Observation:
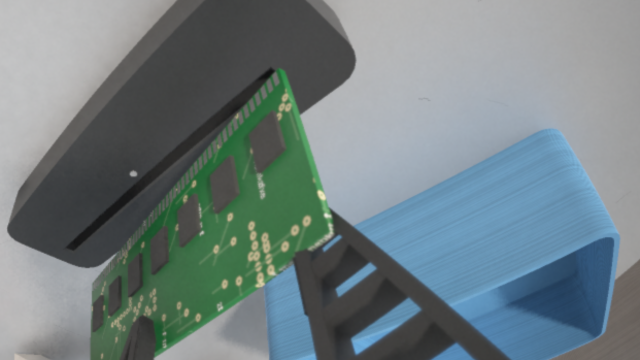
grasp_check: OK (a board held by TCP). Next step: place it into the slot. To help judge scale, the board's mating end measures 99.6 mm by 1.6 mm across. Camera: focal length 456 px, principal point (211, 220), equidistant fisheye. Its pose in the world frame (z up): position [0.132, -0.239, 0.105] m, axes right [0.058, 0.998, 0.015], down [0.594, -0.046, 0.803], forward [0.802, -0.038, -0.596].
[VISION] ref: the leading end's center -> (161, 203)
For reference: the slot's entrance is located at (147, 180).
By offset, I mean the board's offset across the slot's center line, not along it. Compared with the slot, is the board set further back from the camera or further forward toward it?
Further forward

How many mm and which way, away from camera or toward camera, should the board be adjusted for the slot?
6.9 mm away from the camera.
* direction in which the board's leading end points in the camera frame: [-0.09, -0.81, 0.57]

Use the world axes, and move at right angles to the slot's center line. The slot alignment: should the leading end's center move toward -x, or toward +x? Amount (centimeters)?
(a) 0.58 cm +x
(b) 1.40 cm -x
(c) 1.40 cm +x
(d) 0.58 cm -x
a
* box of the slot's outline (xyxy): [66, 72, 277, 251]

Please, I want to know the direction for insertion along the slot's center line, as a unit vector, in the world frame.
[0.00, 0.00, -1.00]
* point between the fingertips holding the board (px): (211, 266)

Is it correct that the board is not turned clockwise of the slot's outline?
Yes
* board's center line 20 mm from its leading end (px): (164, 270)

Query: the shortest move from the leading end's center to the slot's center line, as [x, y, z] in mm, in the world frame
[5.8, -5.8, 0.0]

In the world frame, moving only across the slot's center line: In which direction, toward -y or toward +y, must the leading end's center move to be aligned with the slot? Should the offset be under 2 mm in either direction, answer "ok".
-y
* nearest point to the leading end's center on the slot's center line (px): (144, 217)

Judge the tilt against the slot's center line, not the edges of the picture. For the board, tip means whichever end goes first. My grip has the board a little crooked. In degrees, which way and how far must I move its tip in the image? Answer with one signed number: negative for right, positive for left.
-4.5°

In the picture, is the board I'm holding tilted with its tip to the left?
Yes

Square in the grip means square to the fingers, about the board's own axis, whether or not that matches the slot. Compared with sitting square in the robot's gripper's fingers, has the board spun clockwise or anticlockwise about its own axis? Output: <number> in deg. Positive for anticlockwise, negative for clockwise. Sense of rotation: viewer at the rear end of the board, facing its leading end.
11.0
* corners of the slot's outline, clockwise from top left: (66, 248), (267, 72), (277, 80), (74, 251)
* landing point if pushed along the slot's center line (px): (164, 166)
